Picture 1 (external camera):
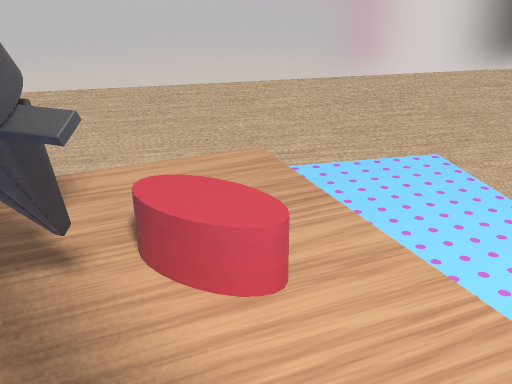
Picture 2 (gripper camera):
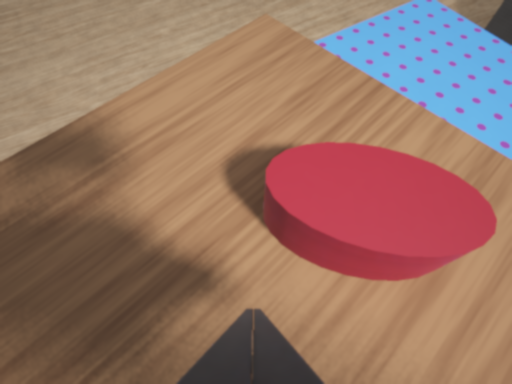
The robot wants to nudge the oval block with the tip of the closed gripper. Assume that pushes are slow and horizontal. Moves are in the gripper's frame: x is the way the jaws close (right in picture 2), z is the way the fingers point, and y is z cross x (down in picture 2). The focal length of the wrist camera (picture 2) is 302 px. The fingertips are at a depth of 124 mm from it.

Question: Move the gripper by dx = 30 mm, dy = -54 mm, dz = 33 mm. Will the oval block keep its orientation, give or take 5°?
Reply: No.
